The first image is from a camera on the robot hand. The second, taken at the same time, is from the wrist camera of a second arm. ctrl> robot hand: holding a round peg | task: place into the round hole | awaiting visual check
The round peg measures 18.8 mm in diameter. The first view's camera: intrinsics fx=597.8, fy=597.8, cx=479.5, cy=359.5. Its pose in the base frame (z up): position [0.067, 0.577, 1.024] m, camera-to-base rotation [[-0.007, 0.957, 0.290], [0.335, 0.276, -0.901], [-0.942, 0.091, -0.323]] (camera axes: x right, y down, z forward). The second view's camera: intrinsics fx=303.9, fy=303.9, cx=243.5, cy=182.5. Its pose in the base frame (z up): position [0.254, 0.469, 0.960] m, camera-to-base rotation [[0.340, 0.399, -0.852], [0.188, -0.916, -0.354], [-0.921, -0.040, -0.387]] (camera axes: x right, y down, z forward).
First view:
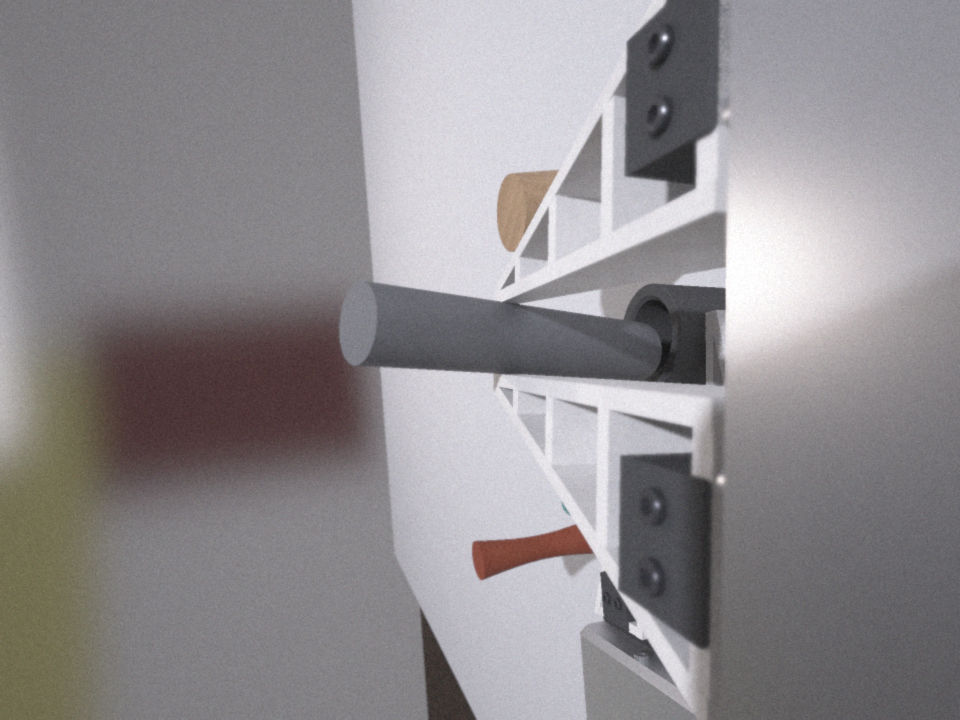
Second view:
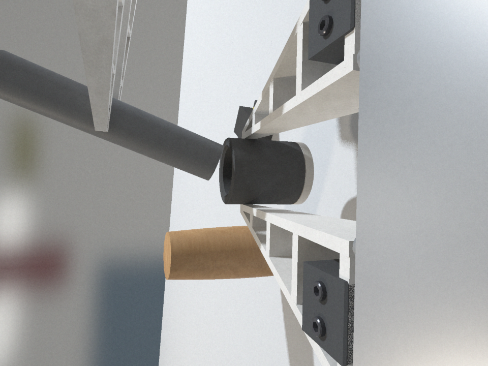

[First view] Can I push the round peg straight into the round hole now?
Not yet. Tilt the round peg's back end 3 degrees down in the image and 20 degrees farther from the camera, pivoting on its tip. Move the round peg 5.2 mm up in the image and 4.5 mm farther from the camera. Then slide it straight in.
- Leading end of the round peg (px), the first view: (636, 351)
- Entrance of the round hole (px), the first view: (647, 335)
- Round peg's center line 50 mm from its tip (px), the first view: (516, 339)
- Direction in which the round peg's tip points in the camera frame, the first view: [0.80, 0.06, 0.60]
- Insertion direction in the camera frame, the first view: [0.96, 0.02, 0.29]
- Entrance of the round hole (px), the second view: (225, 171)
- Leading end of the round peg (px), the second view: (214, 162)
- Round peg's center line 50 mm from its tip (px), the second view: (111, 119)
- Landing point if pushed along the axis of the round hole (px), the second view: (228, 163)
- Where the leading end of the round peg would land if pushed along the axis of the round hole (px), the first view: (655, 352)

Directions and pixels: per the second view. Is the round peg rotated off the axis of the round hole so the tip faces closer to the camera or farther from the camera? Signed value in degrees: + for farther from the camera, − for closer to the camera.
-1
